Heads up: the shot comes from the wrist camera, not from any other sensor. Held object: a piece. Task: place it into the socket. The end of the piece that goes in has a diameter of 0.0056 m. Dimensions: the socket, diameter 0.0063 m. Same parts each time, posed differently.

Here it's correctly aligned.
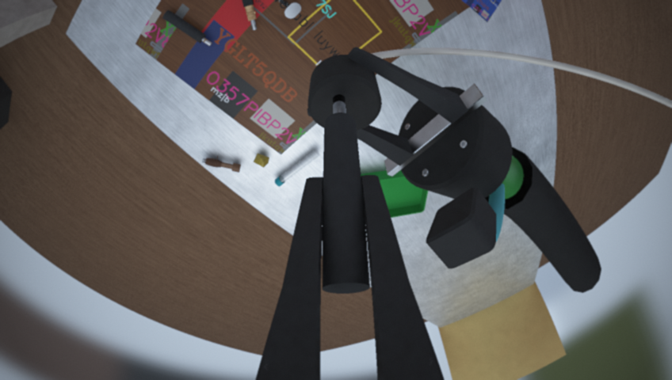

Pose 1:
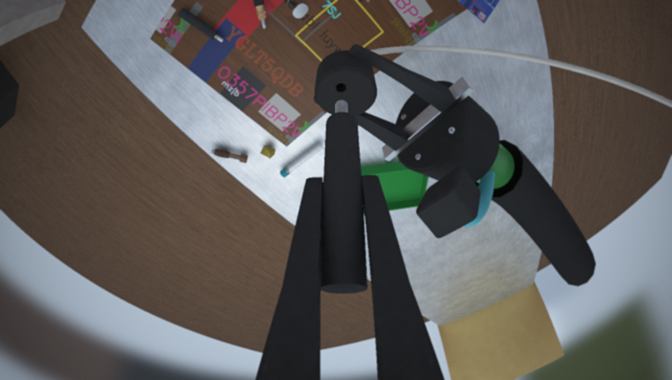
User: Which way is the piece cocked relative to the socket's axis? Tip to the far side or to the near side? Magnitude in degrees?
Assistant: Near side, 1 deg

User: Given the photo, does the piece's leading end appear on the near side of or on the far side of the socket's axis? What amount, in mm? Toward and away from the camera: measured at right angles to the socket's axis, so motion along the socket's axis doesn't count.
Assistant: Near side, 8.9 mm
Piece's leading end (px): [341, 104]
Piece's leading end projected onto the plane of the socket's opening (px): [341, 74]

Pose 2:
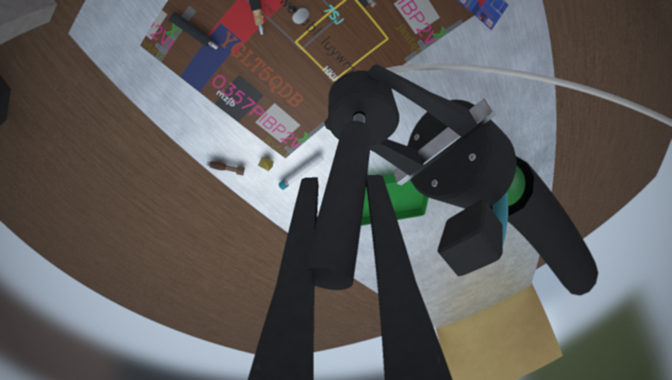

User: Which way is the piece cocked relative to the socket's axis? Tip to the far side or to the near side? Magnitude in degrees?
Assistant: Far side, 11 deg

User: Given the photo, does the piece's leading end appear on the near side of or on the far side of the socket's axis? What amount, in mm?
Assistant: Near side, 1.3 mm
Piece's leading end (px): [359, 118]
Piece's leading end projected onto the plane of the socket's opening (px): [358, 114]

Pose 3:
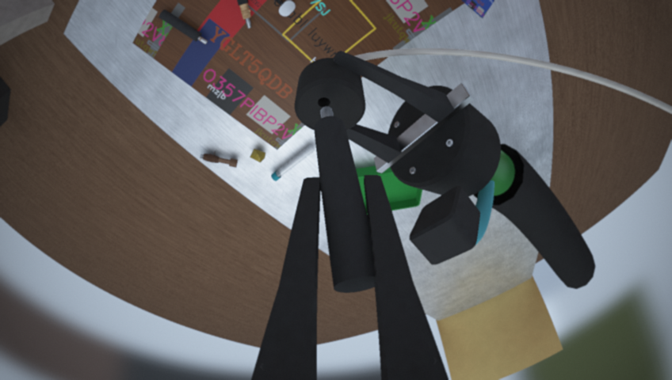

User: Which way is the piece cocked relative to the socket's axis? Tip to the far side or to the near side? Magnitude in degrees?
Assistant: Far side, 6 deg

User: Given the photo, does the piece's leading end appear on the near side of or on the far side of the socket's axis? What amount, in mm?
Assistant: Near side, 1.4 mm
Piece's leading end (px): [326, 111]
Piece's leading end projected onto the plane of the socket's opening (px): [326, 100]

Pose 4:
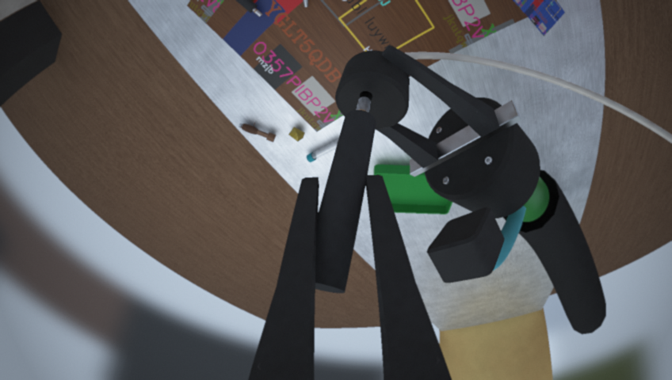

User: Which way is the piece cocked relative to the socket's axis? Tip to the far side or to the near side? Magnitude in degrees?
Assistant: 0 deg

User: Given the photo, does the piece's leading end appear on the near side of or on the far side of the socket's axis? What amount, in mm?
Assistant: Near side, 1.9 mm
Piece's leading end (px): [364, 101]
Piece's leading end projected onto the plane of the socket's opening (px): [366, 93]

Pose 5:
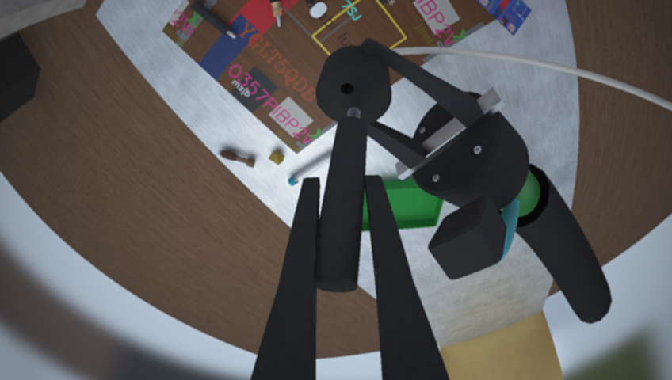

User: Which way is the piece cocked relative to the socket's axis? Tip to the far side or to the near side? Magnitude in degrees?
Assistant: Far side, 2 deg

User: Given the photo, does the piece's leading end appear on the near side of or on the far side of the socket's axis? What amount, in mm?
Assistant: Far side, 9.2 mm
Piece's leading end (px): [354, 111]
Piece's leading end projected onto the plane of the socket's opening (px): [354, 106]

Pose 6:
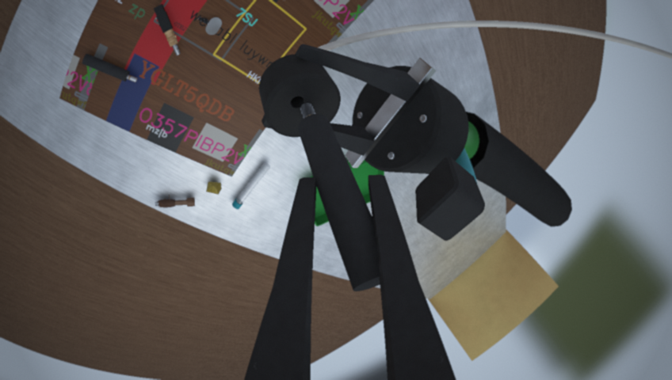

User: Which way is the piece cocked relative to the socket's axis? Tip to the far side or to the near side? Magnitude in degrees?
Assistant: Near side, 1 deg

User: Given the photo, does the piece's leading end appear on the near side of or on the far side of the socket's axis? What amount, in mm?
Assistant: Far side, 4.7 mm
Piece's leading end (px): [306, 107]
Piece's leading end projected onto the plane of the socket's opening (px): [306, 107]

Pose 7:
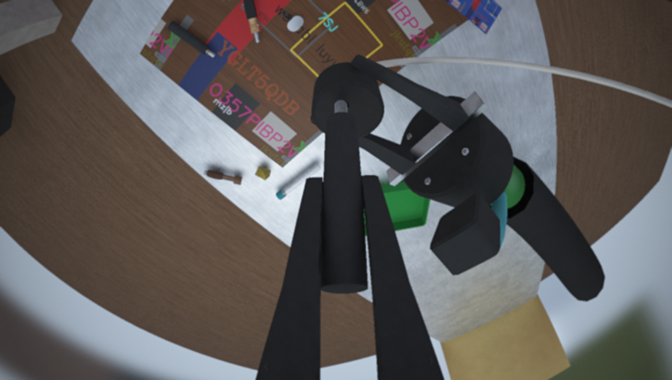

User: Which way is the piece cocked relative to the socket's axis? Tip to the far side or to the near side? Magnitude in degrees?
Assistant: Near side, 4 deg

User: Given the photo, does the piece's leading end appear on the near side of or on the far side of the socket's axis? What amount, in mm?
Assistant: Near side, 3.5 mm
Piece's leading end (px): [340, 104]
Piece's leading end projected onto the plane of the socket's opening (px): [340, 99]
